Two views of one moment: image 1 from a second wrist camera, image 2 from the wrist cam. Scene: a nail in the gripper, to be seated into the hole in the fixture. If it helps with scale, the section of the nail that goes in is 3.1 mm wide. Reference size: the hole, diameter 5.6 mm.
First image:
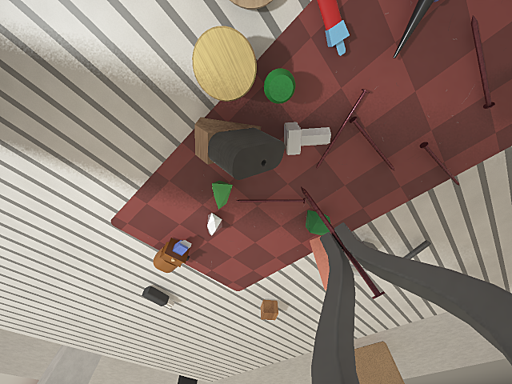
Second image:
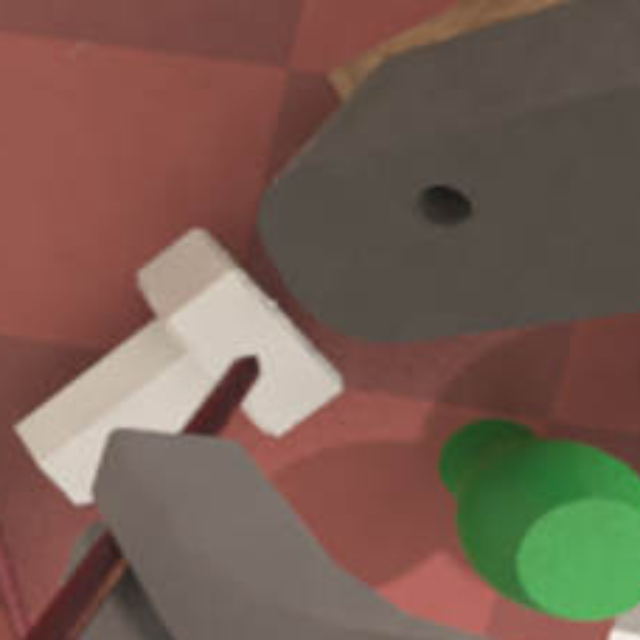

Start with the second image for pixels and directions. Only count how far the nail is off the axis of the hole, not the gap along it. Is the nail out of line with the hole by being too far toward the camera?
No
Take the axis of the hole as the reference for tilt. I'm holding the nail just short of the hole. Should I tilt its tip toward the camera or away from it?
Toward the camera.
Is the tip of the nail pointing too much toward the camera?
No
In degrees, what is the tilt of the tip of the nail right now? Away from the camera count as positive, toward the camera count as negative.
+21°
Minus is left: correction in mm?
6.0 mm
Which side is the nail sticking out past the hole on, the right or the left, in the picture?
left
